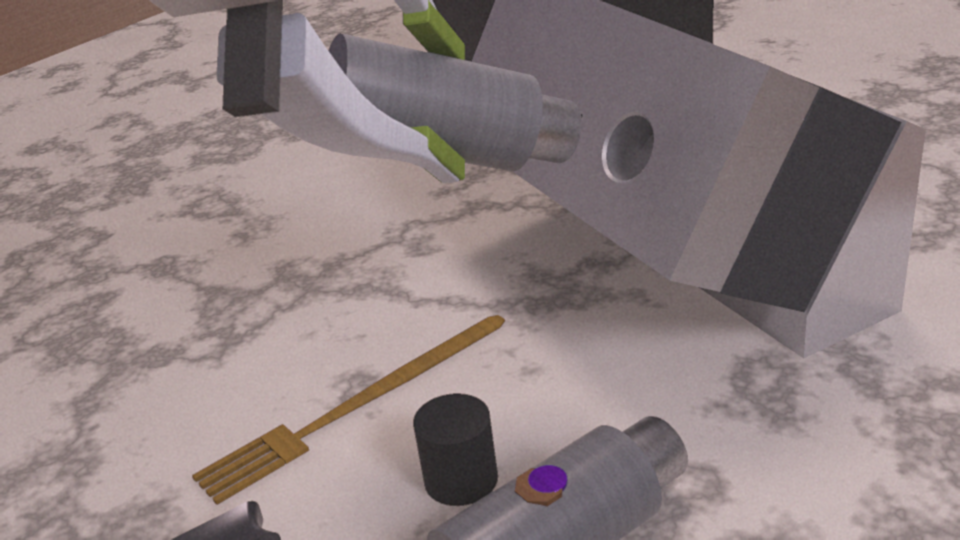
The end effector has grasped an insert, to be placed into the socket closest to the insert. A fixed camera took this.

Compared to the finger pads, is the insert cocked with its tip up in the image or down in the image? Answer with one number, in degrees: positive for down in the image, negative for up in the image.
2
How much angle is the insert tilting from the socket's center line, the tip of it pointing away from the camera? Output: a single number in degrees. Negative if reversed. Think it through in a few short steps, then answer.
If it were straight, the insert would be seen about 52° from end-on
It's seen about 63° from end-on
Its tail end leans 63 - 52 = 11° away from the camera, so its tip points towards the camera
=> -11
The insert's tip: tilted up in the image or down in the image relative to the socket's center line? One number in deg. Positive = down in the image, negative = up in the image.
-6
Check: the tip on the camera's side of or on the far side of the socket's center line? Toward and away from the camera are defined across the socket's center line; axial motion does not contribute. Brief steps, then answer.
Tip at [566, 132], socket at [627, 147]
Gap along the axis ≈ 26.1 mm
Pushed straight in, it lands at [621, 150]
Its miss has a component of 4.6 px away from the camera
Scale that way ≈ 1.89 px/mm
Offset = 4.6 / 1.89 = 2.4 mm
=> Far side
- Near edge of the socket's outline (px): [649, 154]
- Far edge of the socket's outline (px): [606, 140]
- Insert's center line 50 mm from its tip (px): [430, 105]
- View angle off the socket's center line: 48°
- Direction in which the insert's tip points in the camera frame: [0.91, 0.12, 0.40]
